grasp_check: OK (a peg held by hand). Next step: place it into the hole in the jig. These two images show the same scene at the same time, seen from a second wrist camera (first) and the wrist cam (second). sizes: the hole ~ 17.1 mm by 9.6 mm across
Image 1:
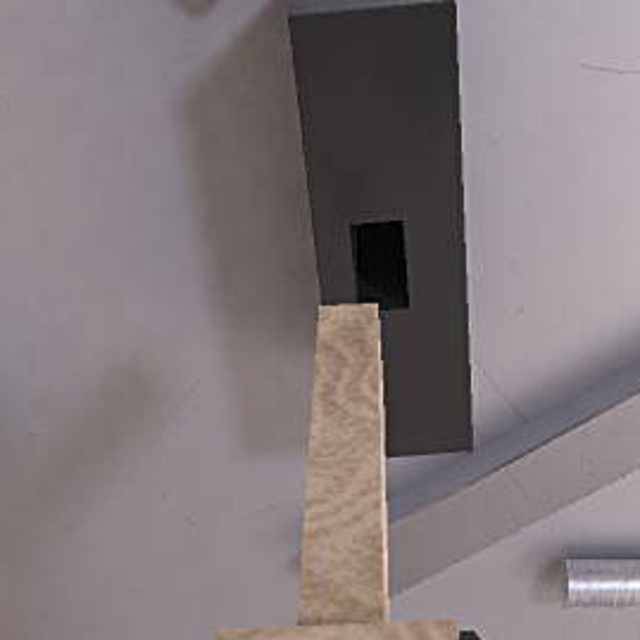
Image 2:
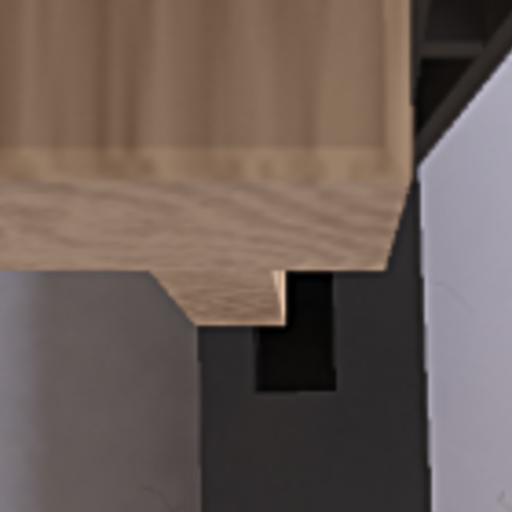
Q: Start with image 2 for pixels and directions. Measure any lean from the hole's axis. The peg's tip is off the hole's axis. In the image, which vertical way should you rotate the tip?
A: Down

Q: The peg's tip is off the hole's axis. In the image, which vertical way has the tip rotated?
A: Up

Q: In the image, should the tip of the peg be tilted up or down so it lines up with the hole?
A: down

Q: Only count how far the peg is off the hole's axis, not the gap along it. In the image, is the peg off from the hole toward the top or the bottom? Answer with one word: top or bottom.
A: top

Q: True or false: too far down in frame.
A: False

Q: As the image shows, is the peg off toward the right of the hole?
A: No

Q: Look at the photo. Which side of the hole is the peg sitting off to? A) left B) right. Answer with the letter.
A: A

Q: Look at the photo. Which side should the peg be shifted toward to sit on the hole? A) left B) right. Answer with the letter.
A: B
